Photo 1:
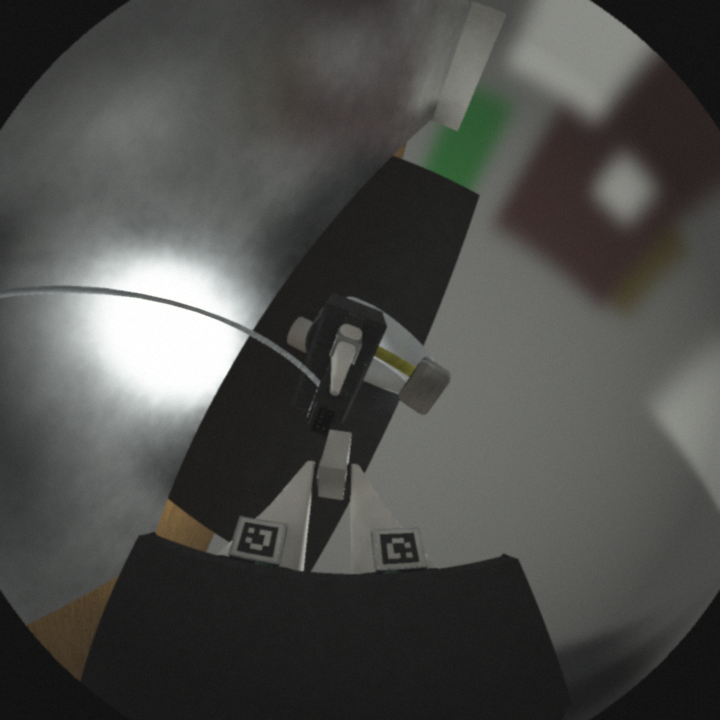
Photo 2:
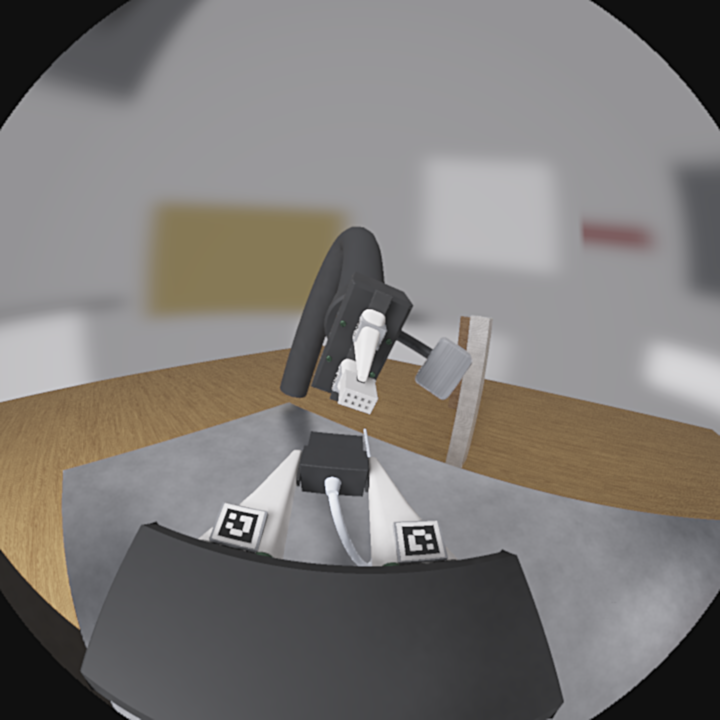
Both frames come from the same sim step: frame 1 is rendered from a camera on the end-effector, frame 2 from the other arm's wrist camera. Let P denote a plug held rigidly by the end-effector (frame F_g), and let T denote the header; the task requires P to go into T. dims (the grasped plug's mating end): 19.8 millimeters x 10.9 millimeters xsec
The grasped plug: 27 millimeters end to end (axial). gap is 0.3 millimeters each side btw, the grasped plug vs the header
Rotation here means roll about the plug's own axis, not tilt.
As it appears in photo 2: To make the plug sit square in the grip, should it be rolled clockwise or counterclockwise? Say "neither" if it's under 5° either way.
neither
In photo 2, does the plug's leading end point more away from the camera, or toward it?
toward
